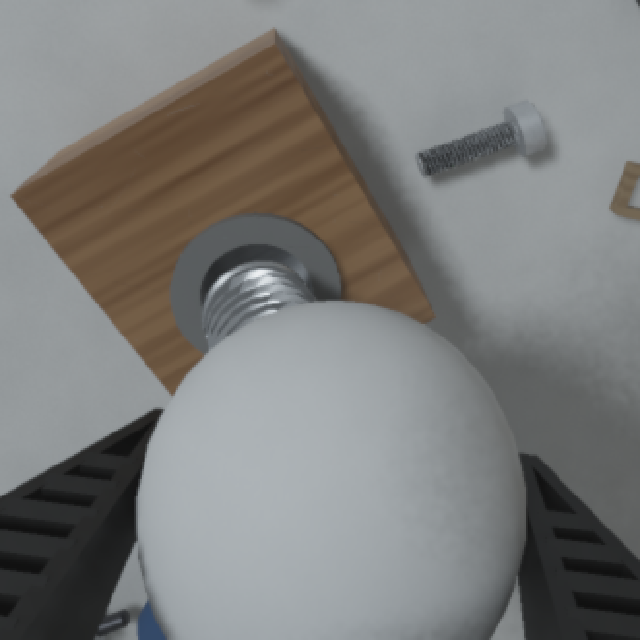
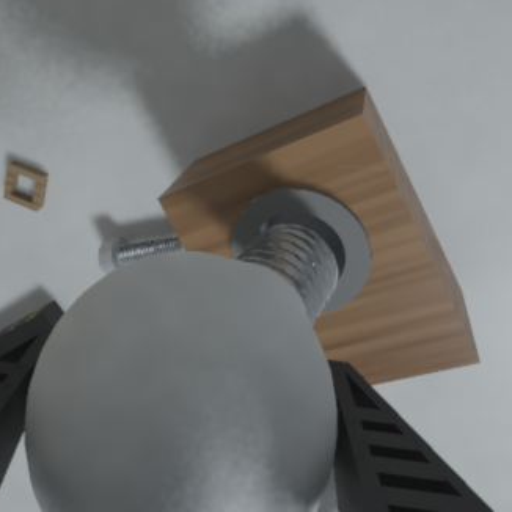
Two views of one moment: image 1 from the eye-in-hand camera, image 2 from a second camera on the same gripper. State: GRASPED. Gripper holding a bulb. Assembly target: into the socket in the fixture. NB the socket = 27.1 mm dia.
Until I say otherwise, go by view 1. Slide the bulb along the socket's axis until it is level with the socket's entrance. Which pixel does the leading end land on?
(257, 296)
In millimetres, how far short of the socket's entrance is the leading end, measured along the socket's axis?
5.8 mm
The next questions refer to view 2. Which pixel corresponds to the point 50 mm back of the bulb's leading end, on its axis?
(207, 373)
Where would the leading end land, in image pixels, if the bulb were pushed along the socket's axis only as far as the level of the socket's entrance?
(298, 253)
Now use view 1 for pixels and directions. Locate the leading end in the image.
(256, 308)
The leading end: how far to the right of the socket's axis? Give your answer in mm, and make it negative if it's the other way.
0.0
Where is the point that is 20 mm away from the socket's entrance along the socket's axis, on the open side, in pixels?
(254, 340)
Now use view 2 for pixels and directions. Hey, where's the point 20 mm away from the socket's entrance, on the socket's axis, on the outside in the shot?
(287, 291)
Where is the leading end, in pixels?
(295, 263)
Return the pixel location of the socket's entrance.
(298, 254)
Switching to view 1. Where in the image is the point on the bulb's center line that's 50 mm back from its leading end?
(316, 450)
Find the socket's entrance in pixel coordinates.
(257, 295)
